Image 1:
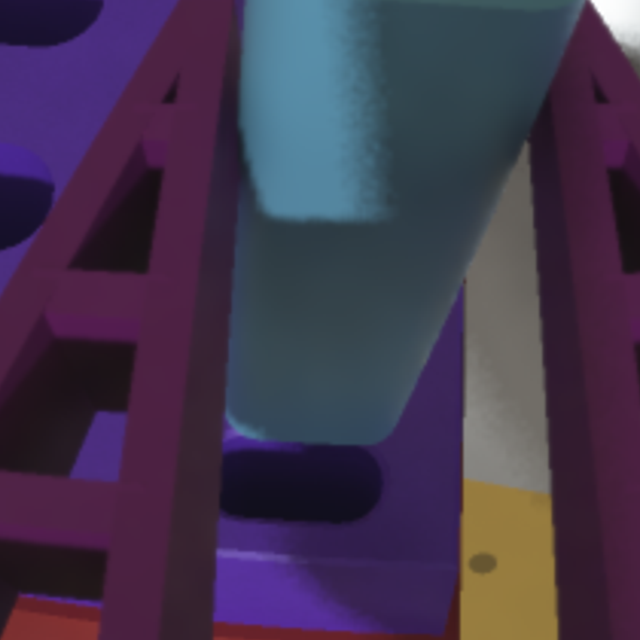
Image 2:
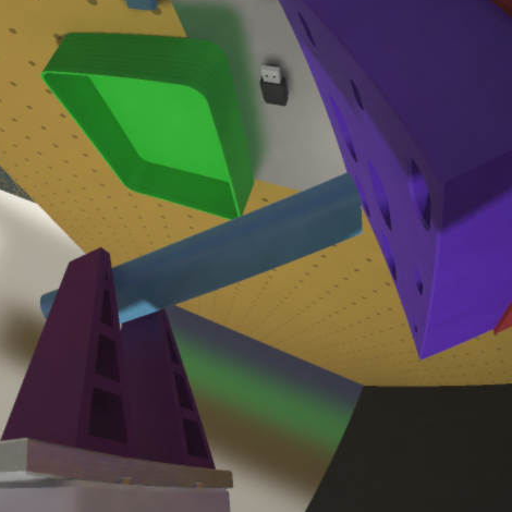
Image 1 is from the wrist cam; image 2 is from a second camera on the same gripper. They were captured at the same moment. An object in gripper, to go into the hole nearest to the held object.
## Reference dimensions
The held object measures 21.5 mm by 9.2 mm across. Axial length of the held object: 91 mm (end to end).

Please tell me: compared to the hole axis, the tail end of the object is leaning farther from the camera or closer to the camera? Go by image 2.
closer
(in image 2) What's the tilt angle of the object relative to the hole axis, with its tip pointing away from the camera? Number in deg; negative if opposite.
8
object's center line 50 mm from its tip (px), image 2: [184, 271]
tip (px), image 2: [354, 204]
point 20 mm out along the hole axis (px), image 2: [354, 223]
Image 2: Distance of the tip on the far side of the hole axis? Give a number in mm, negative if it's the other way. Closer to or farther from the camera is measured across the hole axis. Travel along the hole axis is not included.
-1.1
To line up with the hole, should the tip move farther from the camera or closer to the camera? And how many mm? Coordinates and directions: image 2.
farther, 1.1 mm
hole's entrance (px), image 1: [291, 477]
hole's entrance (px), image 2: [419, 195]
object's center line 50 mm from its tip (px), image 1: [354, 237]
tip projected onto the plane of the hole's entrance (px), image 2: [412, 178]
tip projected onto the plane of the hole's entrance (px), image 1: [318, 455]
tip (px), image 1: [311, 408]
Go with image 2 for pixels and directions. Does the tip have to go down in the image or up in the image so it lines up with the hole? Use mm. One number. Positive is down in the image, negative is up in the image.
4.7
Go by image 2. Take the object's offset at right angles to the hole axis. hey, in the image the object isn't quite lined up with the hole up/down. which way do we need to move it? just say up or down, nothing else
down
